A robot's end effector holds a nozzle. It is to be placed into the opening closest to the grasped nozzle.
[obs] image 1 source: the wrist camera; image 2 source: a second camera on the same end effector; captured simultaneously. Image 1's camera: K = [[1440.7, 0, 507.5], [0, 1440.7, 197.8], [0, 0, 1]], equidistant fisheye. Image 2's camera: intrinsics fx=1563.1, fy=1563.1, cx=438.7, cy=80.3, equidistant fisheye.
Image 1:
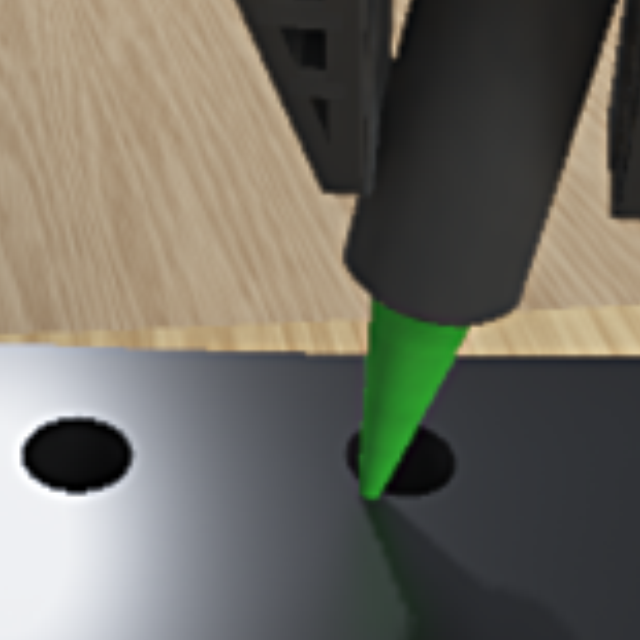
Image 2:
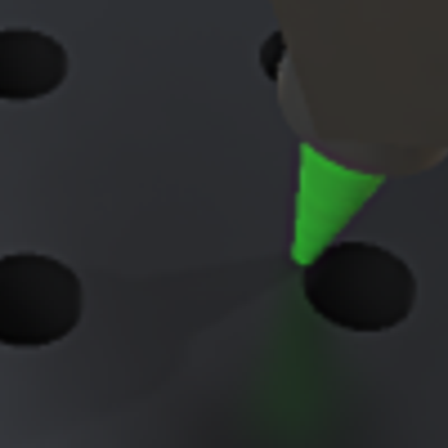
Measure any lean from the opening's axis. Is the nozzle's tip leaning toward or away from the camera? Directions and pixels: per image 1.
It's leaning toward the camera.
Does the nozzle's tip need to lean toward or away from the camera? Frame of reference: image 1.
It needs to lean away from the camera.
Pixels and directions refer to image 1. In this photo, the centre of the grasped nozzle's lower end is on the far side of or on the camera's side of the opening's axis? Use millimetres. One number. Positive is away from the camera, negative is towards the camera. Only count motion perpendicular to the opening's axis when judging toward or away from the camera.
-6.0
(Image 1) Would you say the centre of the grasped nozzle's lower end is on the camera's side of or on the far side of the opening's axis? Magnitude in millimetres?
camera's side, 6.0 mm
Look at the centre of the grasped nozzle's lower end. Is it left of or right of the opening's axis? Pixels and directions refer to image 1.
left
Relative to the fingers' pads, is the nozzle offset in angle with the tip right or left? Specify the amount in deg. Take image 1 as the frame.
left, 11 degrees
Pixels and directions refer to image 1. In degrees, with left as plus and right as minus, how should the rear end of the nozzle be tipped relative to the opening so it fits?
+6°
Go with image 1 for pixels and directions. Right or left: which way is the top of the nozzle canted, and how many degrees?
Right, 6 degrees
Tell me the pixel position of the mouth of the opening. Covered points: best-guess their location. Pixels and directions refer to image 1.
(400, 458)
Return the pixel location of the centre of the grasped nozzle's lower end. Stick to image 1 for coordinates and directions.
(368, 490)
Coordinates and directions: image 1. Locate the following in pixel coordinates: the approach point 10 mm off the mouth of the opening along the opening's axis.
(412, 386)
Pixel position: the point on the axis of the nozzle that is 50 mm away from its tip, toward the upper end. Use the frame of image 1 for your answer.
(502, 36)
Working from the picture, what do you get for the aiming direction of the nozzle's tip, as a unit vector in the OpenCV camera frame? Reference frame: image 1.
[-0.27, 0.87, 0.40]
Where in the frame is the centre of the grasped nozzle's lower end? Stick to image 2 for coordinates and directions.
(304, 255)
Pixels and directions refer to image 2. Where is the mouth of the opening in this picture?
(360, 285)
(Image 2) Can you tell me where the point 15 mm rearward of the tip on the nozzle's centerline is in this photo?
(339, 170)
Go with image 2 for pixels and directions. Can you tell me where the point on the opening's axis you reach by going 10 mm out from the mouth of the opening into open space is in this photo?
(374, 221)
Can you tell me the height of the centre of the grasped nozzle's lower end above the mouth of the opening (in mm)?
0.3 mm
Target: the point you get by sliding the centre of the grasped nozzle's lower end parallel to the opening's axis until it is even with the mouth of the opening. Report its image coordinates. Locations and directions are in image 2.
(303, 257)
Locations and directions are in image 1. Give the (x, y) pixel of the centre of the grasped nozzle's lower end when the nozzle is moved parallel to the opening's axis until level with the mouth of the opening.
(368, 493)
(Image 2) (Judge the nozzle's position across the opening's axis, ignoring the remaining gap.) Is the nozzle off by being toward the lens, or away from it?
Away from the lens, 2.2 mm.
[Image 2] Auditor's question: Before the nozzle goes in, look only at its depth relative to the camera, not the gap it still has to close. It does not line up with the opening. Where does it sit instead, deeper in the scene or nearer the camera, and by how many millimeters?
Deeper in the scene, 2.2 mm
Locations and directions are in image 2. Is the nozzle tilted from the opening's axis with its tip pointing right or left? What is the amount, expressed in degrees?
left, 8 degrees
